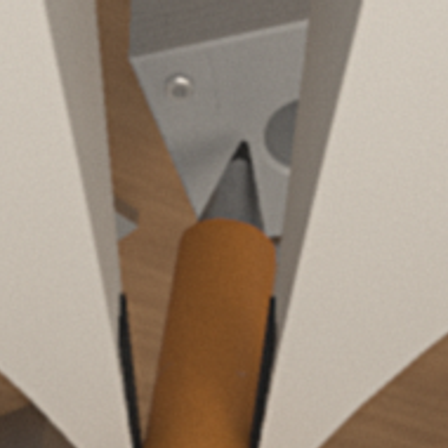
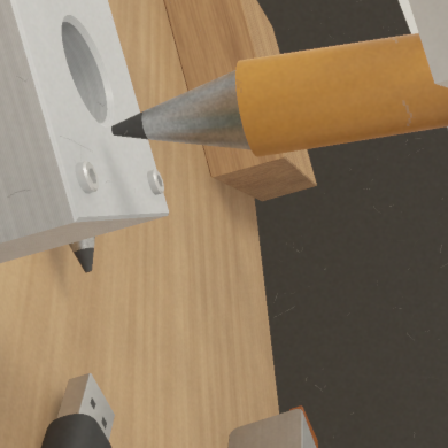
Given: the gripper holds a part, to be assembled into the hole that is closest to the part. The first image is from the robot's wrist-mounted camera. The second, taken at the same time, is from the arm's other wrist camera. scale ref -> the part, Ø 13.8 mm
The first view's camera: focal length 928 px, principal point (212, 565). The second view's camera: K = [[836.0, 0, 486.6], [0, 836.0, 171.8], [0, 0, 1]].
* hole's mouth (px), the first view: (314, 139)
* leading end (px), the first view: (244, 144)
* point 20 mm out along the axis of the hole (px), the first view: (317, 254)
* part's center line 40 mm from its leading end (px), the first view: (206, 383)
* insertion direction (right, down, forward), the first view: [0.01, -0.95, 0.30]
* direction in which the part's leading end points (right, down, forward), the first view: [0.14, -0.94, 0.31]
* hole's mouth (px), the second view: (89, 71)
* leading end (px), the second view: (113, 130)
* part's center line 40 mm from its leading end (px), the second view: (397, 85)
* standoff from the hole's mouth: 0.20 cm
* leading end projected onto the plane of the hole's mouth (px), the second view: (98, 134)
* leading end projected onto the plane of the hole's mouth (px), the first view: (244, 132)
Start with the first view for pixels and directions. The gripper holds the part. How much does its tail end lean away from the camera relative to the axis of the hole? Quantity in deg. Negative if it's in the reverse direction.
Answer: -1.4
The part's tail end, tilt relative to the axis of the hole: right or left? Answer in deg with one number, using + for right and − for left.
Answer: -7.1
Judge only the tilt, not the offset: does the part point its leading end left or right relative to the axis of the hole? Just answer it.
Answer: right
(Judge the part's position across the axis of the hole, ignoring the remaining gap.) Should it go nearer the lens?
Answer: No
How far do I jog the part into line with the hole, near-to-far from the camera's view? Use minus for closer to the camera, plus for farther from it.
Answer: +2.1 mm
